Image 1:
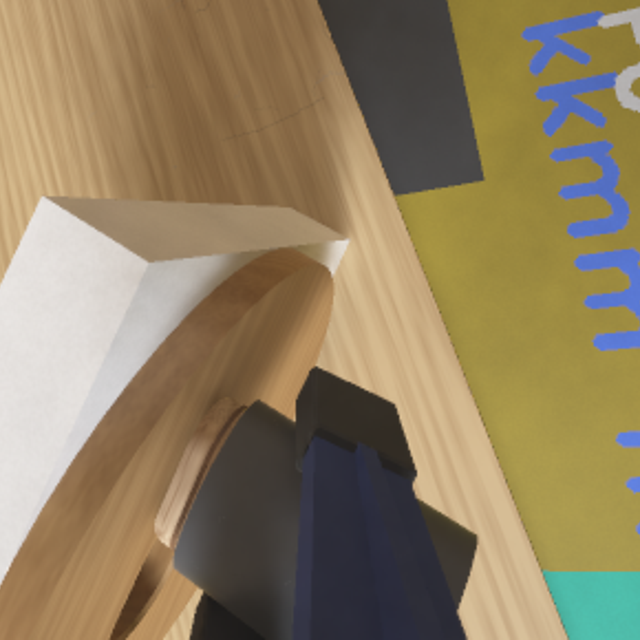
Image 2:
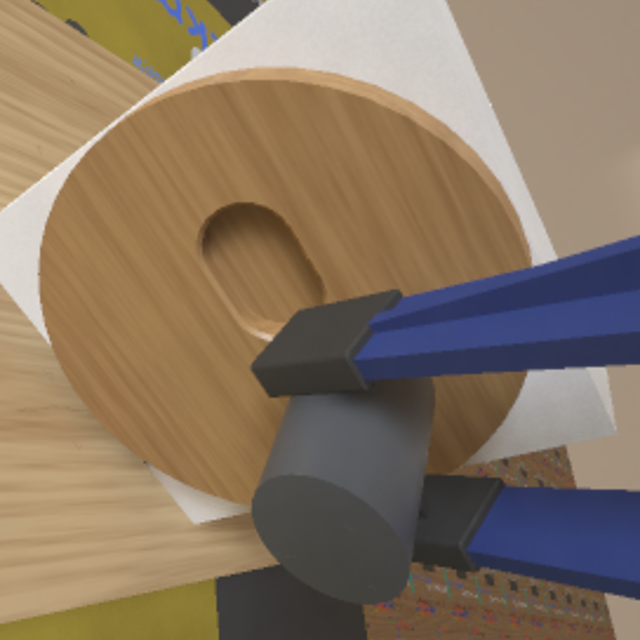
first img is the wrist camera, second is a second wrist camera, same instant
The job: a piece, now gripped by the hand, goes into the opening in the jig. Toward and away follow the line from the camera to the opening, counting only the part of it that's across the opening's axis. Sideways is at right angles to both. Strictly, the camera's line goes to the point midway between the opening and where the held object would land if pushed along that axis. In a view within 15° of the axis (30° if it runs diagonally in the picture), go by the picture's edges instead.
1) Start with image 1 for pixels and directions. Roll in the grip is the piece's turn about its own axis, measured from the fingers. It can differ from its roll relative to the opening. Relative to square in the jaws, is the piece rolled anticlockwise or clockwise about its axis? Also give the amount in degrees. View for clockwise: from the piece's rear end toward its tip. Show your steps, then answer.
Across its tip, its midline runs from (165, 526) to (219, 400)
Square in the fingers, that would run from (165, 526) to (219, 400)
So it's rolled about 0°
=> 0°

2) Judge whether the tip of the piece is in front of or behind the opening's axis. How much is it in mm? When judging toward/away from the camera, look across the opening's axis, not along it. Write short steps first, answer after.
Image 1: tip at (192, 463), opening at (159, 566)
Image 2: tip at (374, 364), opening at (260, 276)
Let g be the gap along the axis, d the offset away from image 1's camera, and s the offset downward in image 1
s ≈ -18.2 mm
In image 1 it looks -5.5 mm out along the axis: 0.97 g + 0.22 d + 0.01 s = -5.5
In image 2 it looks 32.0 mm across the axis (right is positive): -0.94 d - 0.35 s = 32.0
Solving: g = 0.7 mm, d = -27.3 mm
=> In front, 27.3 mm

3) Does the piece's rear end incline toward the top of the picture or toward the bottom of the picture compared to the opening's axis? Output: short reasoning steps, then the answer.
Tip at (192, 463)
20 mm back along its center line: (276, 520)
If it were straight, that would be at (274, 524)
The difference has a component of 4.3 px toward the top of the picture
At about 5.98 px/mm, that's 4.3 / 5.98 = 0.7 mm
Its rear end leans asin(0.7 / 20) = 2° that way, so its tip points toward the bottom of the picture
=> Up

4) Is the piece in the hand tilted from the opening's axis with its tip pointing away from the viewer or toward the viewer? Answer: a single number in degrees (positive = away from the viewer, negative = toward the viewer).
-1
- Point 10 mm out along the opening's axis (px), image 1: (194, 596)
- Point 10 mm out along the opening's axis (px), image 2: (249, 298)
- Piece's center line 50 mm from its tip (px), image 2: (332, 528)
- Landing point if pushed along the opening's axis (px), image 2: (374, 361)
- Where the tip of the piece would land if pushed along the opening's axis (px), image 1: (189, 460)
